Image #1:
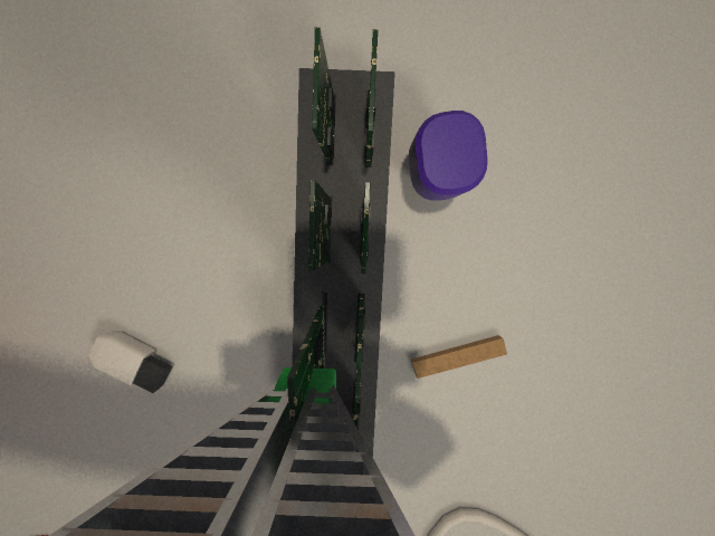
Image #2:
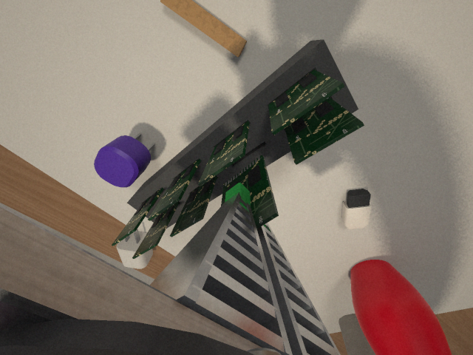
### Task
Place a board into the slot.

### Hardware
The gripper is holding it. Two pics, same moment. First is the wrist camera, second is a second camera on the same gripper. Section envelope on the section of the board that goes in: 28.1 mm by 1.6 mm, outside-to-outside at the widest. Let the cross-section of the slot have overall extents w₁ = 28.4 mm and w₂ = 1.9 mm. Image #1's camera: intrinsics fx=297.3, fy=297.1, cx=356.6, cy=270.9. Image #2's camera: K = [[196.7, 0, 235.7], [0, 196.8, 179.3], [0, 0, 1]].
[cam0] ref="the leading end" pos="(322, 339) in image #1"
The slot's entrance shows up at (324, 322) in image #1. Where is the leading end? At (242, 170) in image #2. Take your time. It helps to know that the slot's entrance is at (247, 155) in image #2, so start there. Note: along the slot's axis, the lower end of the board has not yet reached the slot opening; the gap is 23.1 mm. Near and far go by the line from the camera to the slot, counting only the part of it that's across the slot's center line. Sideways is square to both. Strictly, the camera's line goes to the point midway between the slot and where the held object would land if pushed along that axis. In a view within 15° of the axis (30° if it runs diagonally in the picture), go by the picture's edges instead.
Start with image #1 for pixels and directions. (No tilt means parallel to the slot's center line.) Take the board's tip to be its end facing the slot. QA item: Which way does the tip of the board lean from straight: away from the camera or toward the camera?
The tip leans 6° toward the camera.
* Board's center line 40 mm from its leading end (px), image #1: (300, 409)
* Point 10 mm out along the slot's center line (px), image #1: (321, 329)
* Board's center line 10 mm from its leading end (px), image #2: (243, 179)
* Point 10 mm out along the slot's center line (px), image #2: (246, 162)
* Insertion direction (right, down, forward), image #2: [0.10, -0.56, 0.82]
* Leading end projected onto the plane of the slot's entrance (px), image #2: (245, 152)
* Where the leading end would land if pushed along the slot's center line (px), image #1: (329, 323)
